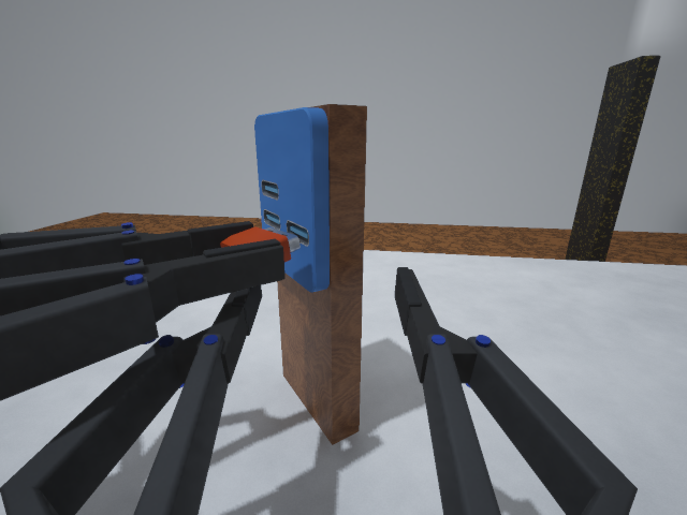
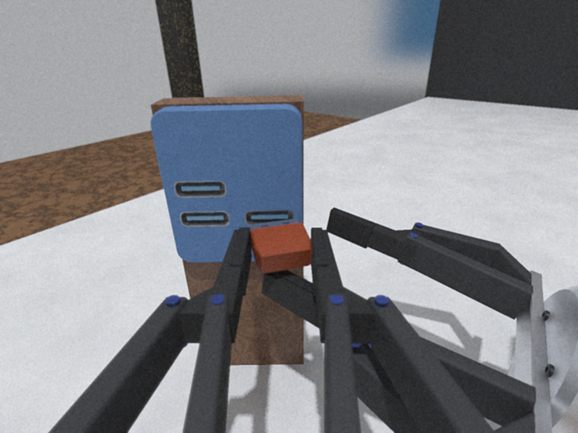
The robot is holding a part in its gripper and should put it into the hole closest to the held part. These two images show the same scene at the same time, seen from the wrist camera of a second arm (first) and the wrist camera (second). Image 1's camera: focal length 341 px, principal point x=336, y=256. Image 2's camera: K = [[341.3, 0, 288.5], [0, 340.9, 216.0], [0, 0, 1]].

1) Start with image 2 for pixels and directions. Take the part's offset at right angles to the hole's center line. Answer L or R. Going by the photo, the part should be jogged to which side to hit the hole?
L
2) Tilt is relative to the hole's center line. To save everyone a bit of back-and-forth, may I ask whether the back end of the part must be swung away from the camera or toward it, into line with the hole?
Toward
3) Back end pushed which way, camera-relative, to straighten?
Toward the camera.
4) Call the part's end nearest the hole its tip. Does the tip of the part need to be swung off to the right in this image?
Yes.
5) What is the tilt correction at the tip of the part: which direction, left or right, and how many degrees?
Right, 15°
